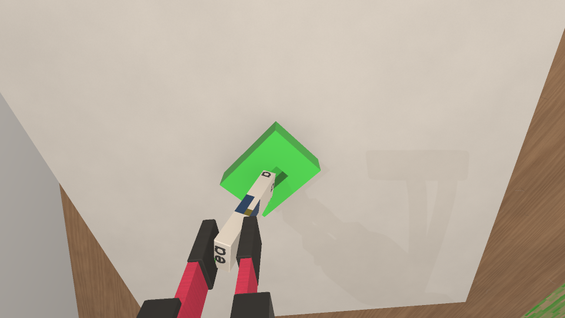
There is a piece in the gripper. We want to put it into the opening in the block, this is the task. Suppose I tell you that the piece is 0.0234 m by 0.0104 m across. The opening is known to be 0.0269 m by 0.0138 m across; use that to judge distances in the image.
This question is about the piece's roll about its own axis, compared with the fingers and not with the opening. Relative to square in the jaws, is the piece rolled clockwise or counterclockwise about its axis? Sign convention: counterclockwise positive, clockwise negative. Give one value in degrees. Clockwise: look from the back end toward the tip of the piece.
-14

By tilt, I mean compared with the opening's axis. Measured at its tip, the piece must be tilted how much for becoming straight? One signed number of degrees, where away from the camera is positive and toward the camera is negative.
+2°

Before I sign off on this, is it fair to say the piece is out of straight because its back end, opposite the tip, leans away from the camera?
Yes

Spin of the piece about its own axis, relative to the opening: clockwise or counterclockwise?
Counterclockwise

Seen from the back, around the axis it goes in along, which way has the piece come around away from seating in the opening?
Counterclockwise

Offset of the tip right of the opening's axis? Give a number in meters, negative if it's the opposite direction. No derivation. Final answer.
-0.0027

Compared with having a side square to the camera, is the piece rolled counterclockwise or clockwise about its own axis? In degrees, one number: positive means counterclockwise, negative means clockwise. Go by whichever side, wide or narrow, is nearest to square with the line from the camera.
+19

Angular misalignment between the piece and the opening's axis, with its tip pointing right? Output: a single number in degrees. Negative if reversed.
+17

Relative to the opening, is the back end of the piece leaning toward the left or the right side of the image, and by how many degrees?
Toward the left side, 17 degrees

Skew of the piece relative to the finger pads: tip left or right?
Right

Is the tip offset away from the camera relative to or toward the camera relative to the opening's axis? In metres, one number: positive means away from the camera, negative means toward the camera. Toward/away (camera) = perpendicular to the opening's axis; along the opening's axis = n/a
-0.0019

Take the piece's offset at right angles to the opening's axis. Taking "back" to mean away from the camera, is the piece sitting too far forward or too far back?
too far forward

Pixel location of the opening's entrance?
(271, 180)

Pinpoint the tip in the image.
(268, 183)

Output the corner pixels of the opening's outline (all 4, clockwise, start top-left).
(255, 185), (276, 166), (288, 175), (267, 194)

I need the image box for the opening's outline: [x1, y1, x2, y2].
[255, 166, 288, 194]

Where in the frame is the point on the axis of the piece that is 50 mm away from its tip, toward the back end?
(242, 223)

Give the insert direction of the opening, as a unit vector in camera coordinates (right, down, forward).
[0.00, -0.48, 0.88]

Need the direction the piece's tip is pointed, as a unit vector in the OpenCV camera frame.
[0.29, -0.46, 0.84]

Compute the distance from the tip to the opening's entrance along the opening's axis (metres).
0.0067 m

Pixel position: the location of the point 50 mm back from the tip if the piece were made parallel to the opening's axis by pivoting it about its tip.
(264, 225)

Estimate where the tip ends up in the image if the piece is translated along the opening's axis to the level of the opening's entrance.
(268, 178)
